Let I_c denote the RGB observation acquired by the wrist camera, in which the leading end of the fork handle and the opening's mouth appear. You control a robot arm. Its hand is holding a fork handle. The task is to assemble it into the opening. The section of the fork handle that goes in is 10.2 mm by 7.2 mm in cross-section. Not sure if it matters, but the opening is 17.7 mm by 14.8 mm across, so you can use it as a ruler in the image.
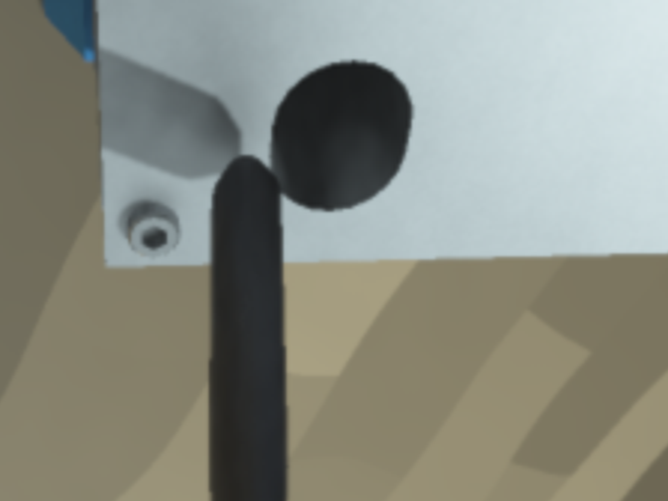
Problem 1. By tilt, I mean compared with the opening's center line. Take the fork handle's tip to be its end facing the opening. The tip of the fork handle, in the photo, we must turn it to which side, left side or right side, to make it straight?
left
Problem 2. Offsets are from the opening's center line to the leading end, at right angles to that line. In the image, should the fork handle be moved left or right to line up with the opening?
Right
